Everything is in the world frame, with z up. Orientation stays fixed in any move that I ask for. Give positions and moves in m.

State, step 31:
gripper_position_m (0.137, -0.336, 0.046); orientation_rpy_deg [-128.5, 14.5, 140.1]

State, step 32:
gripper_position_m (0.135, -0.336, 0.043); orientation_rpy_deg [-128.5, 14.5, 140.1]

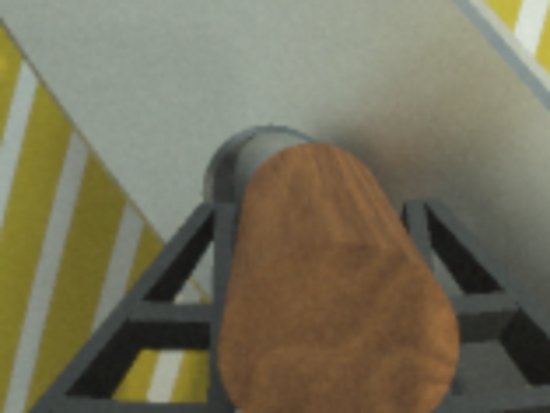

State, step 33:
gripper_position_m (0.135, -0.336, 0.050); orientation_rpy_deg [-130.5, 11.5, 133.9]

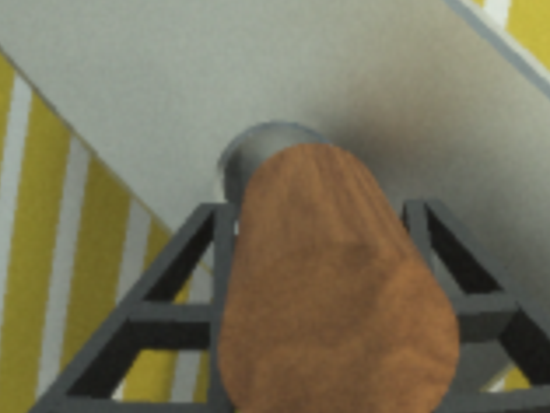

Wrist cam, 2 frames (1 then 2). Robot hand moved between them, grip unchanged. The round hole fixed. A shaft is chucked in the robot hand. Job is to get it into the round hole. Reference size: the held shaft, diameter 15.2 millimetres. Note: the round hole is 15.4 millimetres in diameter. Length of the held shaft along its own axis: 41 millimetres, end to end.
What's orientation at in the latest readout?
[-130.5, 11.5, 133.9]

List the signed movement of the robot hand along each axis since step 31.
(-0.002, 0.000, 0.004)

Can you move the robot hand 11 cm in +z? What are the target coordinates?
(0.135, -0.336, 0.160)
